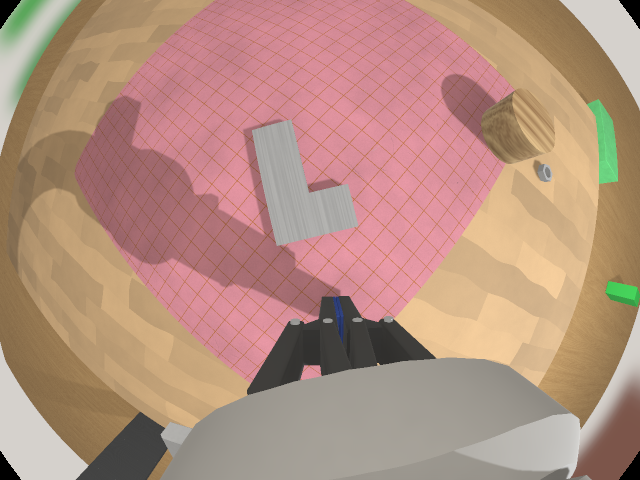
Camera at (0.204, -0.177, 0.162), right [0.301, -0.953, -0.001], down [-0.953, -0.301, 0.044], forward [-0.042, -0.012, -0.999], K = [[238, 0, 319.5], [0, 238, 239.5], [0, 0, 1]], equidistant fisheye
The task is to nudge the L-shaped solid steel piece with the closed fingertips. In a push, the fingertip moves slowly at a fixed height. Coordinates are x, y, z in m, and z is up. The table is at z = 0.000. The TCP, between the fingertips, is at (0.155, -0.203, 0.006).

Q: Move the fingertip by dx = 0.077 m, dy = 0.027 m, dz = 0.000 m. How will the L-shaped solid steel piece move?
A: It slides, and turns counterclockwise by about 25° (seen from above).

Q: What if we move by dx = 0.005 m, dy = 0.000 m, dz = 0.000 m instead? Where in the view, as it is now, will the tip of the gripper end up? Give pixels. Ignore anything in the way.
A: (337, 302)

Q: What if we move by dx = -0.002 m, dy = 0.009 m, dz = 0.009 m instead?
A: (322, 313)

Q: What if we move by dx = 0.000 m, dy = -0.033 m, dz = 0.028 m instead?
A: (389, 338)
